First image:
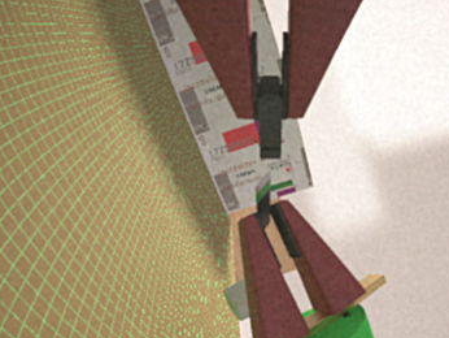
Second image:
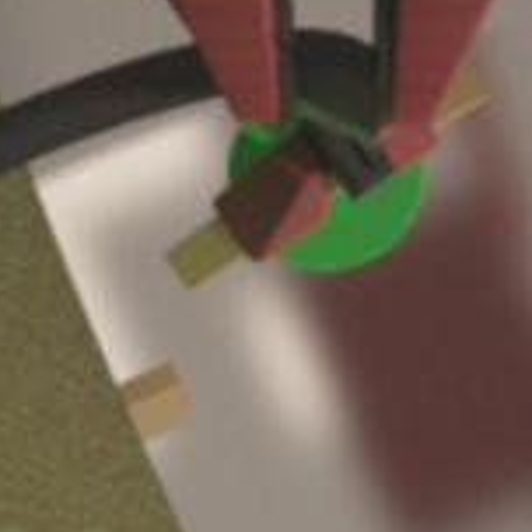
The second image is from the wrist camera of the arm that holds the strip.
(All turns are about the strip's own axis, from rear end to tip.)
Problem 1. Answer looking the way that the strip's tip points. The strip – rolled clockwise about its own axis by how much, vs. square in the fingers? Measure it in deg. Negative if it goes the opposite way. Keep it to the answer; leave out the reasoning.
29

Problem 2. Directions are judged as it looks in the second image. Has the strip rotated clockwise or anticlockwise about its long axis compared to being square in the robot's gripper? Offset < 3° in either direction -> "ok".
clockwise

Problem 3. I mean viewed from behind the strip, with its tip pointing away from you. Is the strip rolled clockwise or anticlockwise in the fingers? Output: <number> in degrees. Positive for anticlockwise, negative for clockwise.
-29
